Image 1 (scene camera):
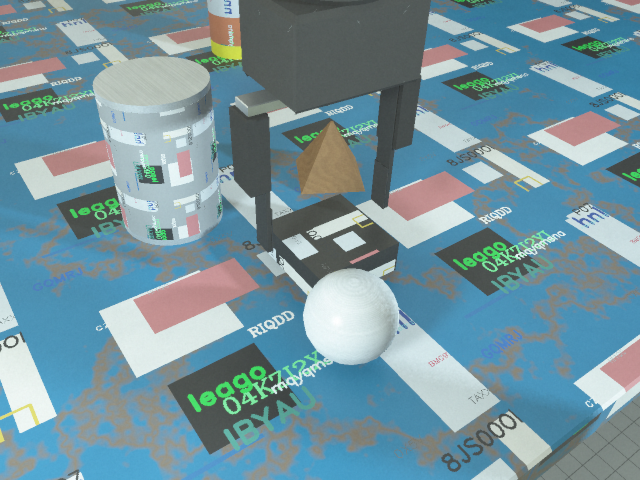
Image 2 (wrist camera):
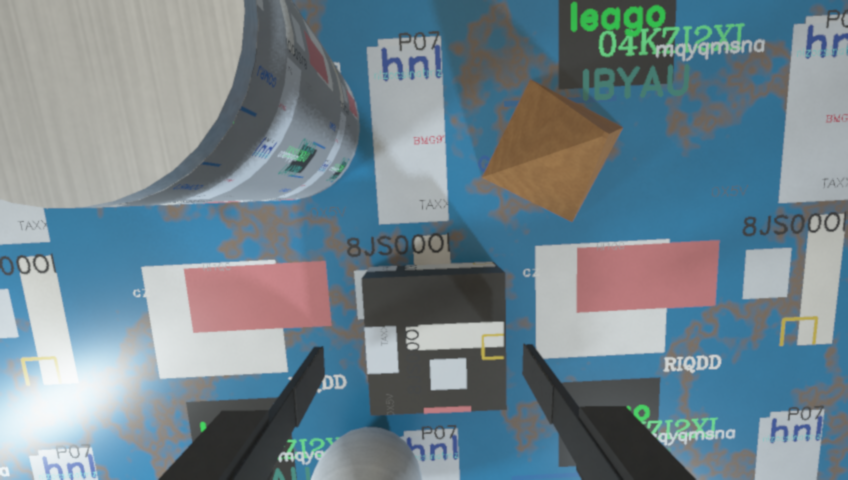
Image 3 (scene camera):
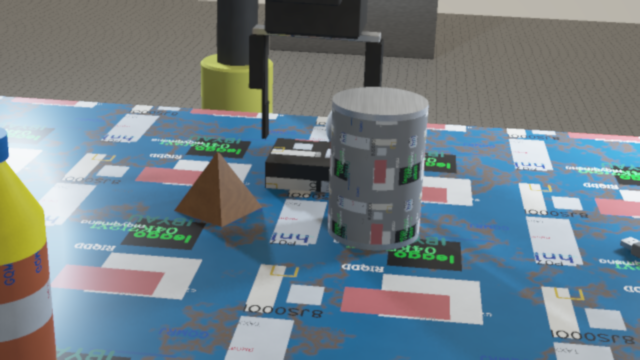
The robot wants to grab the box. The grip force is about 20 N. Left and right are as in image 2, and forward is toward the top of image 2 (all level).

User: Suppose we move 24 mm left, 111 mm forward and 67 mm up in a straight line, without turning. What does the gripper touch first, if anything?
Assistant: The can
